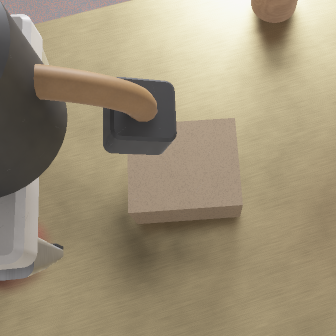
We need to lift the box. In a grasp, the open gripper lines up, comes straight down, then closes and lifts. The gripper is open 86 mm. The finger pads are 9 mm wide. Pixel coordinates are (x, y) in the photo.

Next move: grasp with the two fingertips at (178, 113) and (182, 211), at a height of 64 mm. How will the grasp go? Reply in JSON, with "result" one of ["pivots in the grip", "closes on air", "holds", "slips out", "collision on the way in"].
{"result": "closes on air"}
